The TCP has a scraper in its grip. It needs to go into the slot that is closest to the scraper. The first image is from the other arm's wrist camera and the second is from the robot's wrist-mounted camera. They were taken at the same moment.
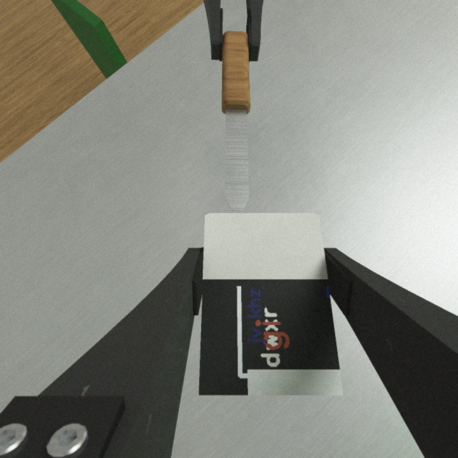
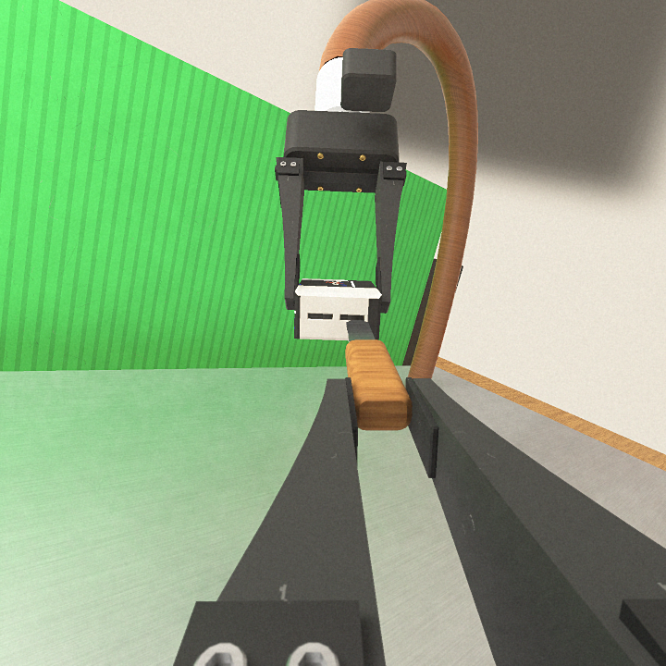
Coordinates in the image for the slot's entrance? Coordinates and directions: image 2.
[352, 317]
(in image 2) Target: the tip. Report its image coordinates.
[356, 320]
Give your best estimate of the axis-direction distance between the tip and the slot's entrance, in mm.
8.6
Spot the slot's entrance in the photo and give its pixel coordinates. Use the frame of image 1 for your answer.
[241, 224]
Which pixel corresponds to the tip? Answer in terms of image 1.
[237, 210]
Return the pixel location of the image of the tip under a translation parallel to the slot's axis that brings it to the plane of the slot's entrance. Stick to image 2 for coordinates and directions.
[355, 317]
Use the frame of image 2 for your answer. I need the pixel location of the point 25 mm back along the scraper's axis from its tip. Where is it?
[358, 329]
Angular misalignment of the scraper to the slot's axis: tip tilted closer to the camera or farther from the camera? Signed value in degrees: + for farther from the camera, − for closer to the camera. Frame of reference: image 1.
0
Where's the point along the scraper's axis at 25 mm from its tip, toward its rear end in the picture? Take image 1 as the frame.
[236, 173]
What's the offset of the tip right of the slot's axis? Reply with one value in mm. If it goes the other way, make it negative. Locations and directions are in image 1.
-2.1
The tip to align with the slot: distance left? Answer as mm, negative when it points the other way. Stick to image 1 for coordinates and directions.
-2.1
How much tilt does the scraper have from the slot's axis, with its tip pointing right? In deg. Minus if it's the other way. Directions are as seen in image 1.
0
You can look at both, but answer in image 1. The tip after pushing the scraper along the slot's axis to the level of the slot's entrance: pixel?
[237, 224]
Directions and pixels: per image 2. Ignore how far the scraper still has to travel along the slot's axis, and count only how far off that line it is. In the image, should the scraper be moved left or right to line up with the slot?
Left
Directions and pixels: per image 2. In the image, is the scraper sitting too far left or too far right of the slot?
Right
